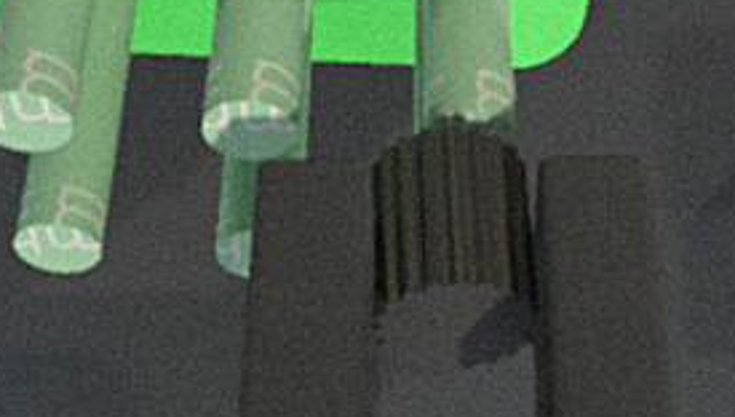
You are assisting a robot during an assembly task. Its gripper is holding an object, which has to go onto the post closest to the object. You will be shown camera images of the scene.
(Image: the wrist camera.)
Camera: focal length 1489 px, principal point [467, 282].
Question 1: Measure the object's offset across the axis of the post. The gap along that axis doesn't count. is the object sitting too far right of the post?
no

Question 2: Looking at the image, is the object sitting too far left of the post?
Yes

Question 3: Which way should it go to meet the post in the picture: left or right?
Right

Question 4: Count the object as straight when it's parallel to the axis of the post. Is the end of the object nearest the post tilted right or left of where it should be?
left

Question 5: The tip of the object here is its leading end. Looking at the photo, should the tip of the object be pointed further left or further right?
It should be pointed further right.

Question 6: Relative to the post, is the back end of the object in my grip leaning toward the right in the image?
Yes
